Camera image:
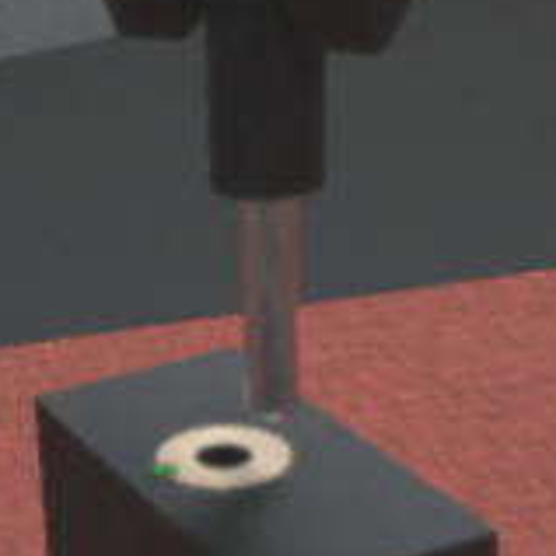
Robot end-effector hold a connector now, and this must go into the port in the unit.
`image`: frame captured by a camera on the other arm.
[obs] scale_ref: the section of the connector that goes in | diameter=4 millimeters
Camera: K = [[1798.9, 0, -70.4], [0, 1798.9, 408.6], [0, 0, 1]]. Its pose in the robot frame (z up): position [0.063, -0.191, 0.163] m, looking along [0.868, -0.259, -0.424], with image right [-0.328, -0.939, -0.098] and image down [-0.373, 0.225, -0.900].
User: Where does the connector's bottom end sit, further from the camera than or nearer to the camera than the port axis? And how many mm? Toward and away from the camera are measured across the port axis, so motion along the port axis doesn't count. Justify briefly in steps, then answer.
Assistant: Tip at (272,410), port at (223,456)
Gap along the axis ≈ 5.1 mm
Pushed straight in, it lands at (273,470)
Its miss has a component of 15.0 px nearer to the camera
Scale that way ≈ 5.98 px/mm
Offset = 15.0 / 5.98 = 2.5 mm
Answer: nearer, 2.5 mm

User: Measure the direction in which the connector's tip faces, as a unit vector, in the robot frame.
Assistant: [0.00, 0.00, -1.00]

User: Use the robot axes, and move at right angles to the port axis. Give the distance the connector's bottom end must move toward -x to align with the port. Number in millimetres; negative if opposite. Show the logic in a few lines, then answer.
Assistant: Move to the right ≈ -3.7 mm, along [-0.46, -0.89, 0.00]
Move further from the camera ≈ 2.5 mm, along [0.89, -0.46, 0.00]
x: -3.7 × -0.46 + 2.5 × 0.89 = 3.9 mm
Answer: -3.9

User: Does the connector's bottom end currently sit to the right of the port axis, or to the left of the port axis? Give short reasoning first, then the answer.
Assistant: Tip at (272,410), port at (223,456)
Gap along the axis ≈ 5.1 mm
Pushed straight in, it lands at (273,470)
Its miss has a component of 49.1 px to the right
Scale that way ≈ 13.16 px/mm
Offset = 49.1 / 13.16 = 3.7 mm
Answer: right

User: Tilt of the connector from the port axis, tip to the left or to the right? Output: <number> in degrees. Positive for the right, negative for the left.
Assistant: 0

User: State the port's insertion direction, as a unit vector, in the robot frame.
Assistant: [0.00, 0.00, -1.00]

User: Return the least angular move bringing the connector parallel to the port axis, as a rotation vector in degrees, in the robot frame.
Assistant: [0, 0, 0]

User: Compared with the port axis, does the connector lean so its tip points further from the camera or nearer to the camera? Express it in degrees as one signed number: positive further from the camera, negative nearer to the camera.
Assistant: 0

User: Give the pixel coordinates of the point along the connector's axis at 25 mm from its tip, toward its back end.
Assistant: (265,85)

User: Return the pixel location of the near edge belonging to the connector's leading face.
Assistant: (272,418)

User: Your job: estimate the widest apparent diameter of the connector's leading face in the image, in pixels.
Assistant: 37 px

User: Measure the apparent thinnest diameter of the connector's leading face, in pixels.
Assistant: 16 px

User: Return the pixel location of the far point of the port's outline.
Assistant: (223,443)

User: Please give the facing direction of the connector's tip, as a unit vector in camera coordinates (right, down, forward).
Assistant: [0.10, 0.90, 0.42]

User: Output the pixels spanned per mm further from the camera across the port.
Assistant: 5.9

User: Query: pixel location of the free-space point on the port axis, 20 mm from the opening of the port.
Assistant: (215,213)

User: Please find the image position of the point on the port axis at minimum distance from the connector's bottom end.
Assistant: (221,397)

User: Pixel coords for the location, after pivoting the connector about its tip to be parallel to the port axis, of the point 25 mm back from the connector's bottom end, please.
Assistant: (265,85)
